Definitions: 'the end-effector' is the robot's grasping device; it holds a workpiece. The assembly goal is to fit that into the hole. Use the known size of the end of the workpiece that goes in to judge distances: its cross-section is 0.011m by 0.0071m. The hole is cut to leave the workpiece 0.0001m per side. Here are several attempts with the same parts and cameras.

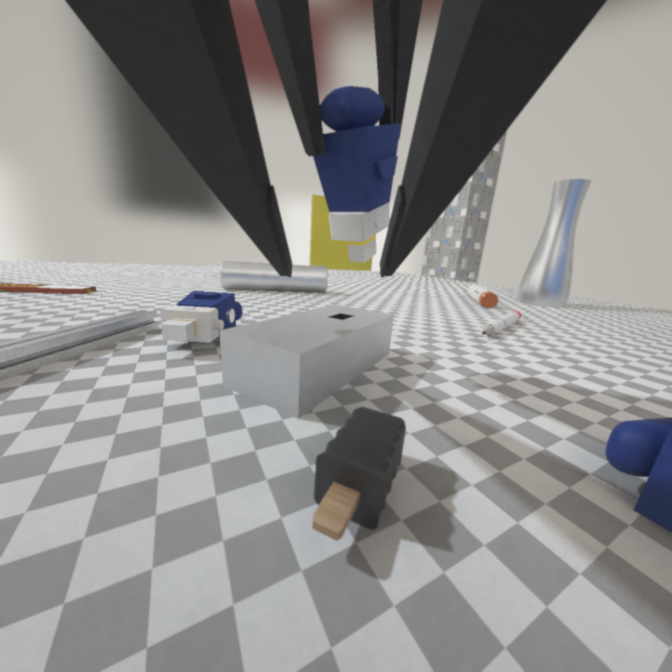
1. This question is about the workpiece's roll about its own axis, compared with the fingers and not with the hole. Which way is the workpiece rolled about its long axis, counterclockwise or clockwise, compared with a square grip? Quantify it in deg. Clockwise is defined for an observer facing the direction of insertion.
counterclockwise, 24 degrees
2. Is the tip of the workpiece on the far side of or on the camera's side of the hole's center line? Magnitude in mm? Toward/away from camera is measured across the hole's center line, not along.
camera's side, 2.6 mm
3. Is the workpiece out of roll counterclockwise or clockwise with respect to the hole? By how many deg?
clockwise, 3 degrees
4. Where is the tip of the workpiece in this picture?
(363, 257)
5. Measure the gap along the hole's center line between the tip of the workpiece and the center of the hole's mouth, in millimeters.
26.9 mm

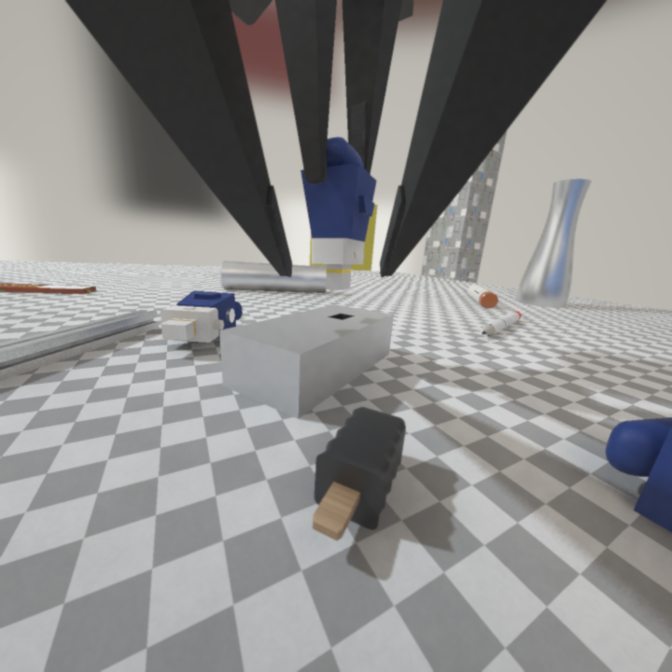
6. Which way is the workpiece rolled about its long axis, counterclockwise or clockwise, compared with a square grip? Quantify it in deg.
counterclockwise, 9 degrees
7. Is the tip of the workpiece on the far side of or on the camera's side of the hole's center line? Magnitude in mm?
camera's side, 3.9 mm
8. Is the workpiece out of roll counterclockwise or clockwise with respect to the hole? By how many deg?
counterclockwise, 9 degrees
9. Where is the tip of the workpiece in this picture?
(338, 288)
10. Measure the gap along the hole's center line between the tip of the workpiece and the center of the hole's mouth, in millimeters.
13.1 mm

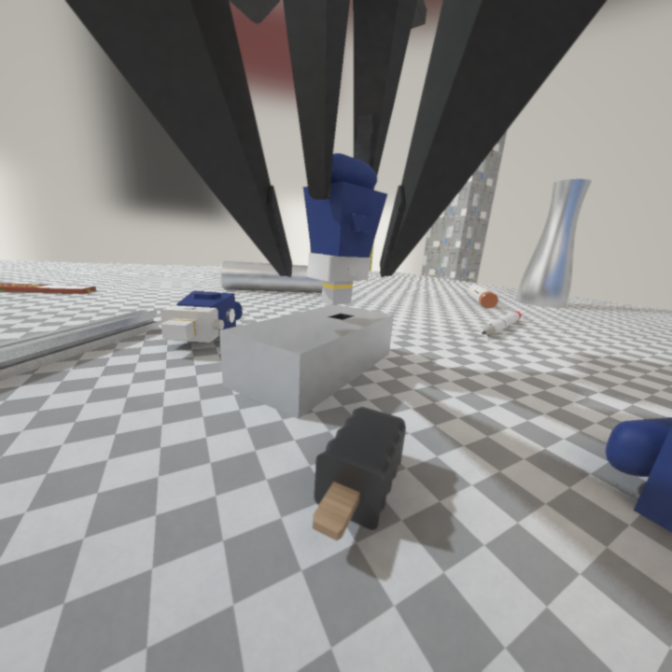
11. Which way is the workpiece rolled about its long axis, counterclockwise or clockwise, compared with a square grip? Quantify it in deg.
clockwise, 16 degrees
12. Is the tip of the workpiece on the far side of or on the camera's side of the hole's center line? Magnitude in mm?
camera's side, 5.6 mm
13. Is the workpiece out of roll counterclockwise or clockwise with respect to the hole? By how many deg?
clockwise, 16 degrees
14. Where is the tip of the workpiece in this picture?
(336, 302)
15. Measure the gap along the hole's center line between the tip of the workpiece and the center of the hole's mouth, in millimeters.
7.1 mm

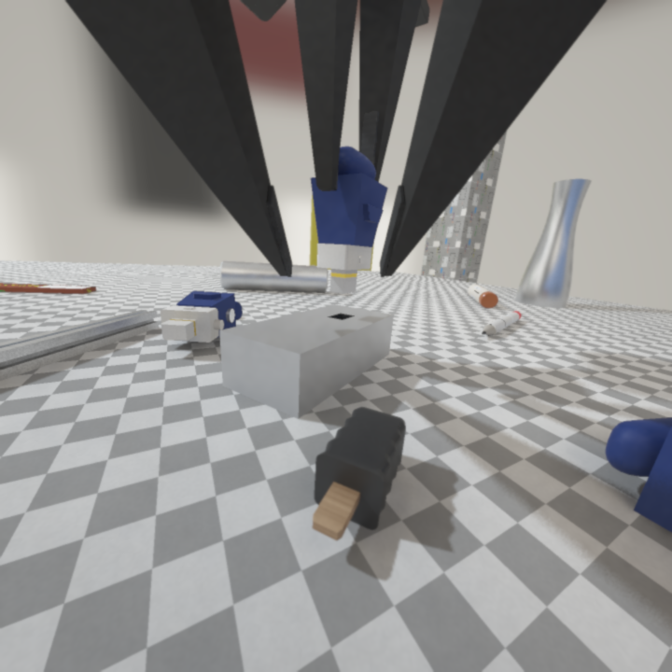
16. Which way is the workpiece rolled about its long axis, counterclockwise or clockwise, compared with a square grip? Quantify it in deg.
0 degrees
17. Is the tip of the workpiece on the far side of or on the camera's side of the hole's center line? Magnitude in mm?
0.0 mm
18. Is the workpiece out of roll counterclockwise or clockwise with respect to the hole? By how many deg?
0 degrees
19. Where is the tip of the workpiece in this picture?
(343, 292)
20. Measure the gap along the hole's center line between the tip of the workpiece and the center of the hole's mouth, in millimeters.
11.3 mm

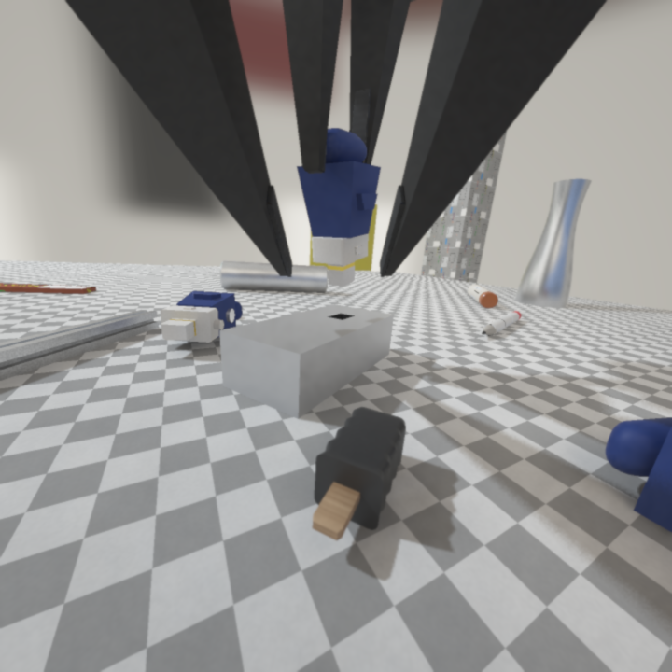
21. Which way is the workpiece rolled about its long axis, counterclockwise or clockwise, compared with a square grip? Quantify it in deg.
0 degrees
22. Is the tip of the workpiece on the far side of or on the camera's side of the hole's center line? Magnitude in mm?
camera's side, 1.5 mm
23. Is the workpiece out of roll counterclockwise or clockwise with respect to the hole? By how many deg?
counterclockwise, 2 degrees
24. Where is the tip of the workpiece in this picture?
(341, 282)
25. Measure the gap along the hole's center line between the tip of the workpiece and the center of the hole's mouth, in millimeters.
15.4 mm

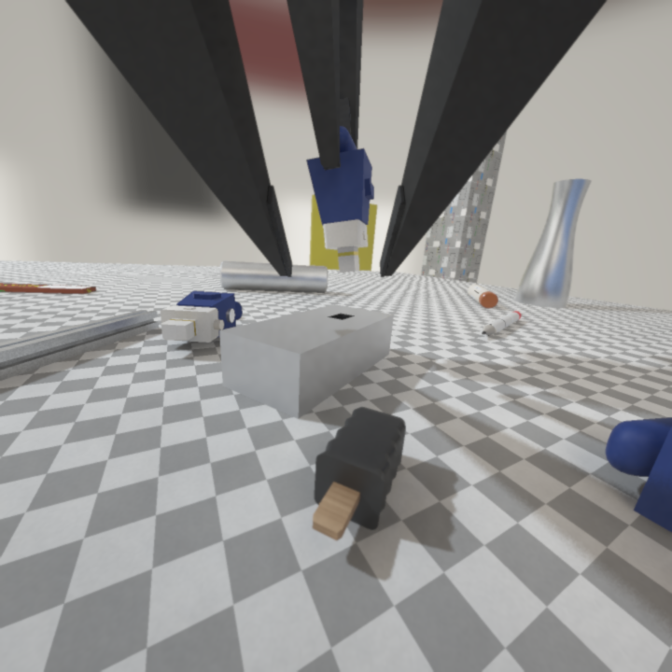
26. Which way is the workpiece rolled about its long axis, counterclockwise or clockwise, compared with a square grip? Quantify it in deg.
0 degrees
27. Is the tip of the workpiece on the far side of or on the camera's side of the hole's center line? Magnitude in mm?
far side, 4.7 mm
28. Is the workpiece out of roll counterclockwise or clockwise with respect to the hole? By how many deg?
counterclockwise, 17 degrees
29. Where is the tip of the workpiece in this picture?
(349, 271)
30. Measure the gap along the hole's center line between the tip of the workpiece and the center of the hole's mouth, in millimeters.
20.2 mm
